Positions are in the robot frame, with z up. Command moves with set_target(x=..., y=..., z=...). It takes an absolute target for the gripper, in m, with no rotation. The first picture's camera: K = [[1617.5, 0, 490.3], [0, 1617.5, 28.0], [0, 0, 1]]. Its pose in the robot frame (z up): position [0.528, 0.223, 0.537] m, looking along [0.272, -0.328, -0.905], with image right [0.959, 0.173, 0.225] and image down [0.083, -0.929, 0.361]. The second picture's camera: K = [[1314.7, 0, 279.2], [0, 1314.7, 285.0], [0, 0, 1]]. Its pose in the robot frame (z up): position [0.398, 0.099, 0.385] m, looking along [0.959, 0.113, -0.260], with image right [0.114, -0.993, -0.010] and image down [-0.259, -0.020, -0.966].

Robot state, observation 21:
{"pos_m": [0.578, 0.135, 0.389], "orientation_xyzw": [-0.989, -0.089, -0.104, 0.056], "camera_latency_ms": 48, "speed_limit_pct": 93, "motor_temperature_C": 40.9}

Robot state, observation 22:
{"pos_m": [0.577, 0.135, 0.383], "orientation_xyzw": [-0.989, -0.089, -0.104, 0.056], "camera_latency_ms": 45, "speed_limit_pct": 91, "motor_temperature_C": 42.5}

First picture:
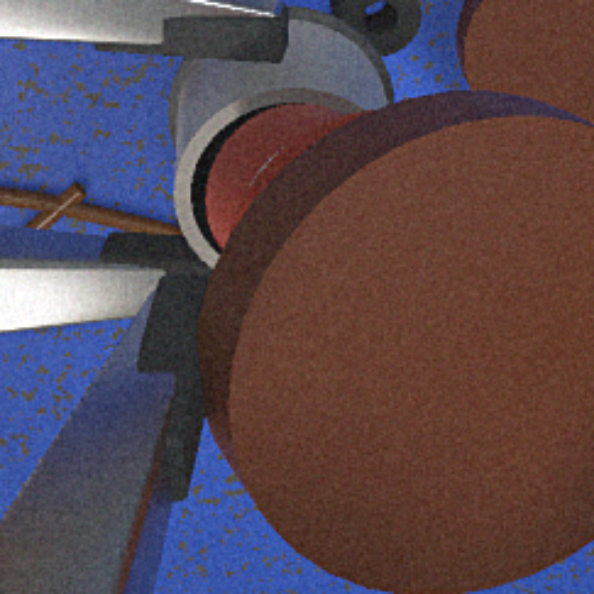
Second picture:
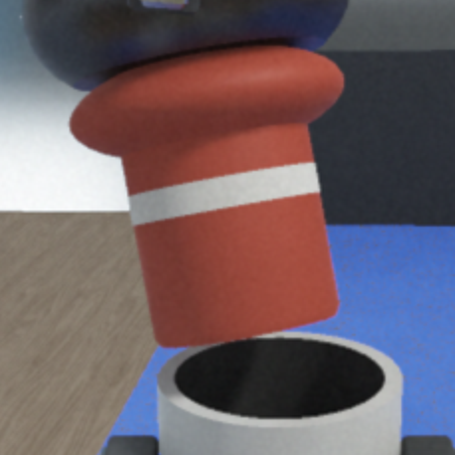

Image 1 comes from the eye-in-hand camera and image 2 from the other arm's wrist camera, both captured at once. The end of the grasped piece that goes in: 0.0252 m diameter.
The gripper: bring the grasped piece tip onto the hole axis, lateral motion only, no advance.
set_target(x=0.578, y=0.131, z=0.383)
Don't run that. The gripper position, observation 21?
[0.578, 0.135, 0.389]
